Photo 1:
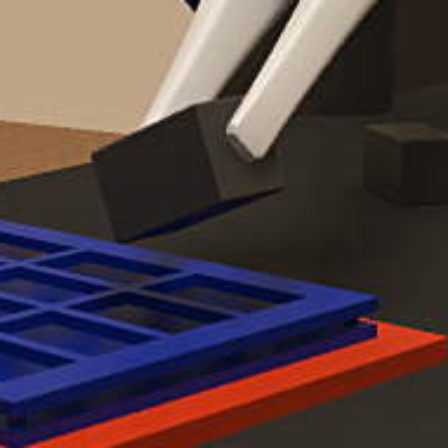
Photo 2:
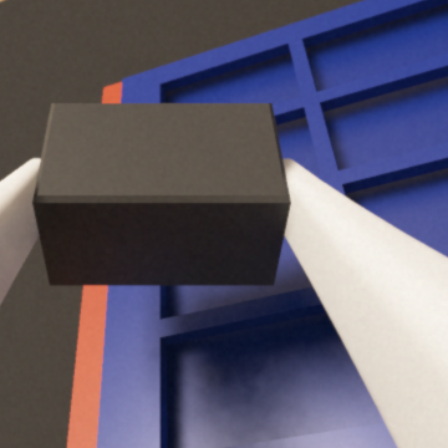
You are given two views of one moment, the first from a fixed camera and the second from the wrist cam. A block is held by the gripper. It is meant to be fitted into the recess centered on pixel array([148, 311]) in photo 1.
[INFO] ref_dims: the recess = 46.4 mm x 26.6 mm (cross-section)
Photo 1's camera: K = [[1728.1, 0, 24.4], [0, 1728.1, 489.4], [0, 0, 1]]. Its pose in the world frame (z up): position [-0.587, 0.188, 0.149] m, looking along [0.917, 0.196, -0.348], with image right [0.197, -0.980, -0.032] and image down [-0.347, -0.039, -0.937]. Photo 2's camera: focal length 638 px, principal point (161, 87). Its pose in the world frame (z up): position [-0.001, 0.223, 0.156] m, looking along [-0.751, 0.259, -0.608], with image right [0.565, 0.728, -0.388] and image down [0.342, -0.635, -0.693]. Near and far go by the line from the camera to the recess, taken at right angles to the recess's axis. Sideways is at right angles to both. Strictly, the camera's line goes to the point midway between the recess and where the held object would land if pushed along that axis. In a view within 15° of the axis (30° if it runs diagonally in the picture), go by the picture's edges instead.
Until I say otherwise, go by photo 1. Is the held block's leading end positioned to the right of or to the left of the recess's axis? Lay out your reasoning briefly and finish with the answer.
Bottom at (199, 218), recess at (148, 311)
Gap along the axis ≈ 27.7 mm
Pushed straight in, it lands at (199, 311)
Its miss has a component of 50.7 px to the right
Scale that way ≈ 3.42 px/mm
Offset = 50.7 / 3.42 = 14.8 mm
Answer: Right
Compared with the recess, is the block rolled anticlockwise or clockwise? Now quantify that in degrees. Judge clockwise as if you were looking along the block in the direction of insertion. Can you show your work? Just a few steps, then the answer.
Across its bottom, its midline runs from (150, 237) to (252, 197)
Matched to the recess, that would run from (150, 237) to (252, 197)
So it's rolled about 0°
Answer: 0 degrees
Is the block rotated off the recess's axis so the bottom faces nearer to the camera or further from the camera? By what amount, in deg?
Nearer, 16 degrees
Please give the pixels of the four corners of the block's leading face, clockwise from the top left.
(120, 244), (223, 203), (281, 190), (178, 230)
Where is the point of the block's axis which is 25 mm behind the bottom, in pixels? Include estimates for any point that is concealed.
(175, 134)
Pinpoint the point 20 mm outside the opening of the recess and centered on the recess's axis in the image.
(148, 244)
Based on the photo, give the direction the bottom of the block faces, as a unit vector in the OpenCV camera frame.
[0.29, 0.96, 0.05]
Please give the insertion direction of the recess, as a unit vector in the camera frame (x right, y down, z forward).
[0.03, 0.94, 0.35]
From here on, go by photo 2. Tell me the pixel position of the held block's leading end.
(161, 235)
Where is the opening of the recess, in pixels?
(244, 252)
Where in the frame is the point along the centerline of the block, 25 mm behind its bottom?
(161, 157)
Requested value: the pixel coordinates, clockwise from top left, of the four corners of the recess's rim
(159, 230), (324, 188), (346, 279), (159, 319)
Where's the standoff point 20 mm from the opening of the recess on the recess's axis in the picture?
(217, 207)
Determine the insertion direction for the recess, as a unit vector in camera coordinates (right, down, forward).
[0.39, 0.69, 0.61]
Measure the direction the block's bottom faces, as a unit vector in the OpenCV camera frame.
[0.00, 0.75, 0.66]
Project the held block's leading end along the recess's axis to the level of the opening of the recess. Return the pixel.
(205, 297)
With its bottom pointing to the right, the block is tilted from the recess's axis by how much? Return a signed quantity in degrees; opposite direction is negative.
-21
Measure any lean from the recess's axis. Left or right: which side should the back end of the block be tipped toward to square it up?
Left
